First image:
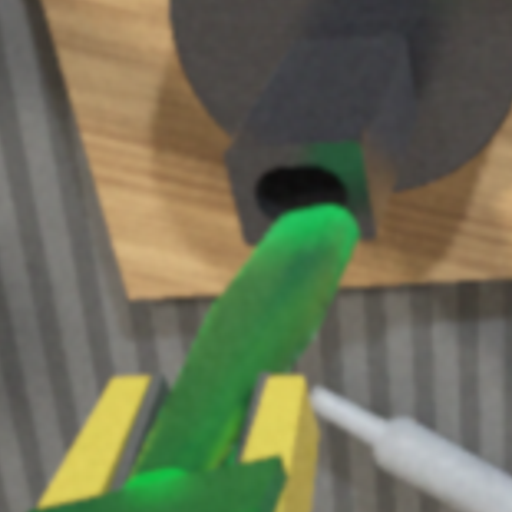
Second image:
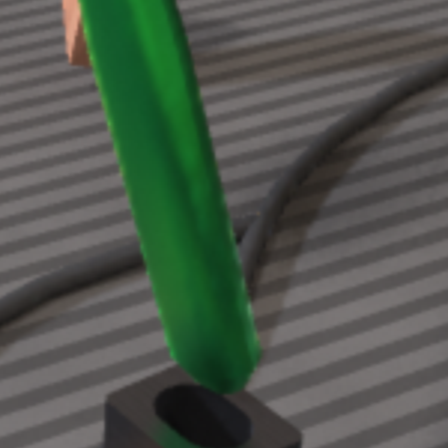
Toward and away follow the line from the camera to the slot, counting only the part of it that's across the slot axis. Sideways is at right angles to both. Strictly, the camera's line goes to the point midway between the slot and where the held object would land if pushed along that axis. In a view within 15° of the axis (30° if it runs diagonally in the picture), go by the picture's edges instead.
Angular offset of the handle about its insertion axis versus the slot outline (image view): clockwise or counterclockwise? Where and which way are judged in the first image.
counterclockwise

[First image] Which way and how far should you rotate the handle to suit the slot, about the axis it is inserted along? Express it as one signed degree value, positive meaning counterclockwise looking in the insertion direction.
-7°

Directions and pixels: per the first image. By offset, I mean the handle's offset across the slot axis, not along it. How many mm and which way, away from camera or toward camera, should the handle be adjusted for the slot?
3 mm toward the camera.

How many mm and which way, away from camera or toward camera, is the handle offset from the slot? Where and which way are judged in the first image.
3 mm away from the camera.

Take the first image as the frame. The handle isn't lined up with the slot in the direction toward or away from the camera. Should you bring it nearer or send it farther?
Nearer

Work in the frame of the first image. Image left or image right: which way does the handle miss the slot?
Image right

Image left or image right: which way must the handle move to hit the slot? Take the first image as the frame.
Image left

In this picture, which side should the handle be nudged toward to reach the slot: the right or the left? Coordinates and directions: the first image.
It should be nudged toward the left.

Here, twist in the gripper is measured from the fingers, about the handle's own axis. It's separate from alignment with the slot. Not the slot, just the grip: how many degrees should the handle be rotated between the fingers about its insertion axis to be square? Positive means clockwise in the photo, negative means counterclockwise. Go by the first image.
11°

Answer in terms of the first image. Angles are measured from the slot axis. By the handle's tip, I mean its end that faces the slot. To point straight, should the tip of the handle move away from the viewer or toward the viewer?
toward

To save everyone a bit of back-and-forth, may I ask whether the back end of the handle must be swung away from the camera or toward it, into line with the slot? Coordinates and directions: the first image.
Away
